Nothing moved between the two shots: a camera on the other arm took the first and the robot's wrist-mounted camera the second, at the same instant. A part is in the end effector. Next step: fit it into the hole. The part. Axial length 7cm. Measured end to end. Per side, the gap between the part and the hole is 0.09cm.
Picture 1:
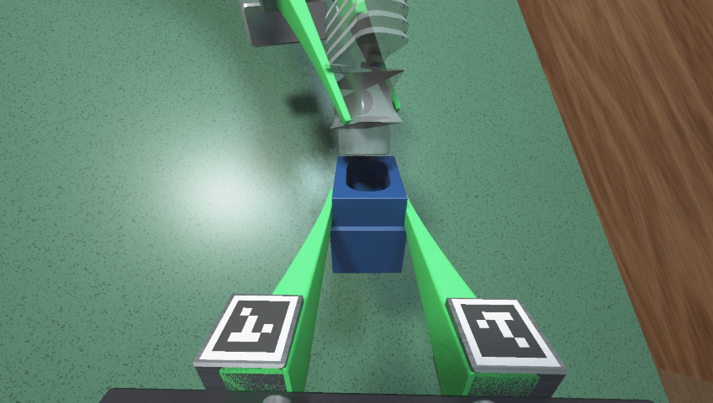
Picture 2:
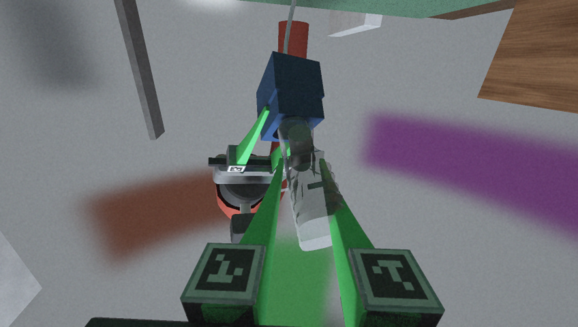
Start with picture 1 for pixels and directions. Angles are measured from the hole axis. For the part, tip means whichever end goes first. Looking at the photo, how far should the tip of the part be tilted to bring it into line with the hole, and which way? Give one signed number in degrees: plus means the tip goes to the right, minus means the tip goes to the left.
-2°

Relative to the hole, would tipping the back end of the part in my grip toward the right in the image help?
Yes

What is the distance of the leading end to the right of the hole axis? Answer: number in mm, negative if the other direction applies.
-2.4

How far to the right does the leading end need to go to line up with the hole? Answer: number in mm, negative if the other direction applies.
2.4

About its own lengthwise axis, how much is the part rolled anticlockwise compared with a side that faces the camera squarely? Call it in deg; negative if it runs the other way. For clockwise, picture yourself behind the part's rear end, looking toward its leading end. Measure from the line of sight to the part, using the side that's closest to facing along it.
25

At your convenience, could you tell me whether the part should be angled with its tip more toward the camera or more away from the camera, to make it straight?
Away

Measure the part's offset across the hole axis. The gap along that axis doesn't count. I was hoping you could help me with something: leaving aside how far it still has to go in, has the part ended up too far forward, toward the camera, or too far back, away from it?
back

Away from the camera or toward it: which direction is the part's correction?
Toward the camera.

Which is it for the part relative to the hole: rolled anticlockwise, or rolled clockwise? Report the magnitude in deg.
Anticlockwise, 23°

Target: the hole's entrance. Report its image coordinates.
x=367, y=174

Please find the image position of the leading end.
x=363, y=154

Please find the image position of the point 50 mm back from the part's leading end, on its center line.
x=361, y=47

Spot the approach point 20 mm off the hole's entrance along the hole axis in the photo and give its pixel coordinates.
x=368, y=134

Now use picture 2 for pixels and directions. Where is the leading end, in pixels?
x=292, y=133

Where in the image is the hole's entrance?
x=289, y=130

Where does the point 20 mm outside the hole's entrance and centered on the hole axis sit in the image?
x=292, y=156

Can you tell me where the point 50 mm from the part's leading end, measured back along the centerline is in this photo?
x=311, y=199

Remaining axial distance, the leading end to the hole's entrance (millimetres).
6.3 mm

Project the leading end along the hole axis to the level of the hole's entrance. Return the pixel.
x=292, y=125

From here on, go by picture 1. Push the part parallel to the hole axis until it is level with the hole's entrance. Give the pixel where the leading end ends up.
x=363, y=166

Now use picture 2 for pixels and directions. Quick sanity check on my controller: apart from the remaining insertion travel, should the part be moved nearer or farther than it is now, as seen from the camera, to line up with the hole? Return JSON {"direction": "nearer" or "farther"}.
{"direction": "farther"}

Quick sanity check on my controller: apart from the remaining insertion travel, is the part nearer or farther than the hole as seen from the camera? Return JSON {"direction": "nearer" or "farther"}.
{"direction": "nearer"}
